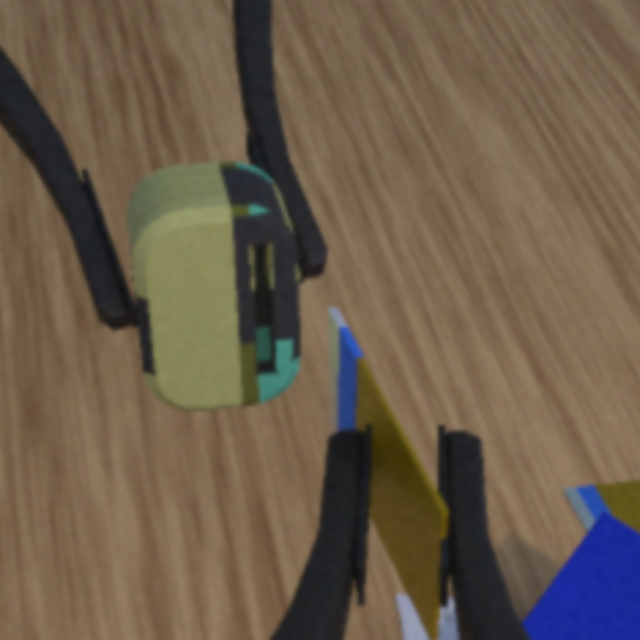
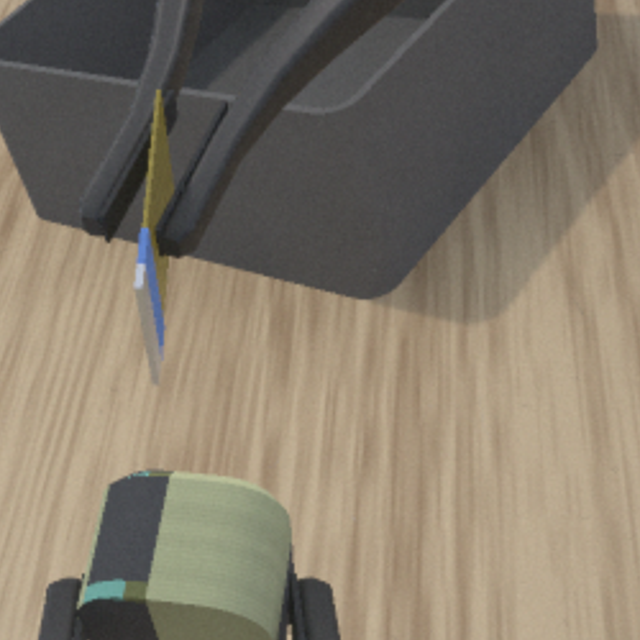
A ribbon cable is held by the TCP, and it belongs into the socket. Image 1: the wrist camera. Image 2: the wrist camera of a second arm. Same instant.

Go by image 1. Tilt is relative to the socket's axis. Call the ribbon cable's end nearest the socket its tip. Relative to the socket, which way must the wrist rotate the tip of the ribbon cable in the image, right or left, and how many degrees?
Right, 6 degrees
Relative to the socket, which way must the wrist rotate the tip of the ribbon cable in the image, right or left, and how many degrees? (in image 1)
Right, 6 degrees
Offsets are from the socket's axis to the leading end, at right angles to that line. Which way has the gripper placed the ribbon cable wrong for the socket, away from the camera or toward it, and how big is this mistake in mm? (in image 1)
Toward the camera, 3.0 mm.
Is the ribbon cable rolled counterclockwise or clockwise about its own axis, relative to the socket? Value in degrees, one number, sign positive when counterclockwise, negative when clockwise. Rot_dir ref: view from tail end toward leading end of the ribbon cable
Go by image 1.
0
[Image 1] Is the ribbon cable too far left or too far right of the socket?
right
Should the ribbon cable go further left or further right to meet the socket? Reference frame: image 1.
left
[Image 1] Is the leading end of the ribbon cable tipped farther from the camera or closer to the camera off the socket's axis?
Closer
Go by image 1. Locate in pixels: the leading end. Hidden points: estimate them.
[332, 372]
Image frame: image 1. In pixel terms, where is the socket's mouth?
[263, 312]
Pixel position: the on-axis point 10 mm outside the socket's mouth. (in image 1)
[274, 350]
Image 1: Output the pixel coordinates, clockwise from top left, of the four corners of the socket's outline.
[252, 247], [269, 245], [274, 374], [258, 376]
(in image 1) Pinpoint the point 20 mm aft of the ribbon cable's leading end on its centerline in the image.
[387, 479]
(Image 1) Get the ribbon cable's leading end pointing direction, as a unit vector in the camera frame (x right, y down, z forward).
[-0.36, -0.56, 0.75]
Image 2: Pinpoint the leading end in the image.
[147, 338]
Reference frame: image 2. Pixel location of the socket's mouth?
[157, 525]
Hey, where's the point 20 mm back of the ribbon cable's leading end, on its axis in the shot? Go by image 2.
[158, 224]
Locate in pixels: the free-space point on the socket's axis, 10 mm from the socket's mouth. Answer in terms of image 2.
[172, 452]
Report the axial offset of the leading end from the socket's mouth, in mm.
23.5
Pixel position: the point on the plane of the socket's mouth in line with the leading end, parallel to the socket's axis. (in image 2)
[111, 504]
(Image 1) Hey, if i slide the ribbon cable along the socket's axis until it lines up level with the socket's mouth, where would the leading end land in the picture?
[300, 281]
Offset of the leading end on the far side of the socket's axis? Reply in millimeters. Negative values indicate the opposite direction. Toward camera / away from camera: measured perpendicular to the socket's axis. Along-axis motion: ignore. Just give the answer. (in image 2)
-3.0
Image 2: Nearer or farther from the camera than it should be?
nearer
